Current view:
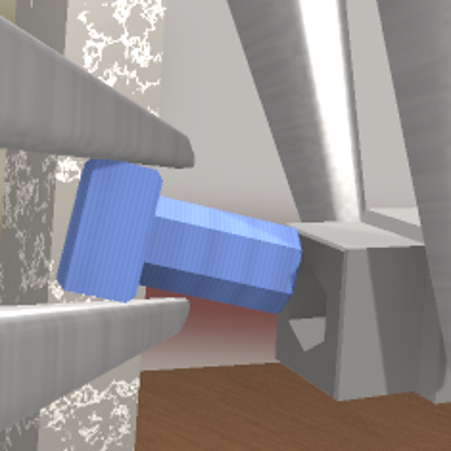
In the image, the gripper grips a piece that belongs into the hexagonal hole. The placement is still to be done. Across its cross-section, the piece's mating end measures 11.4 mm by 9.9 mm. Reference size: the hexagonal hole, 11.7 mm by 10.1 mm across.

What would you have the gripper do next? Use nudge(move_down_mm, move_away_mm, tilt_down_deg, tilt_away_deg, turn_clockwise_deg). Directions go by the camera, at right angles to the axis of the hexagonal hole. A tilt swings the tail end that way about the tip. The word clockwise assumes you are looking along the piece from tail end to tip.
nudge(4.9, -0.5, 16, -13, 10)
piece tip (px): (289, 271)
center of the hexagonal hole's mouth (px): (306, 308)
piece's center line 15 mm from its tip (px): (175, 246)
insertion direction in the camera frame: [0.87, -0.02, 0.50]
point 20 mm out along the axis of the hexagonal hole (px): (159, 319)
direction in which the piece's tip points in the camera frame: [0.94, 0.23, 0.27]
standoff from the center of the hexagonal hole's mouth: 2 mm
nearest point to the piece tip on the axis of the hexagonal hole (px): (293, 309)
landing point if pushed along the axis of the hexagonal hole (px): (302, 270)
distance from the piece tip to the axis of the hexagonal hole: 5 mm
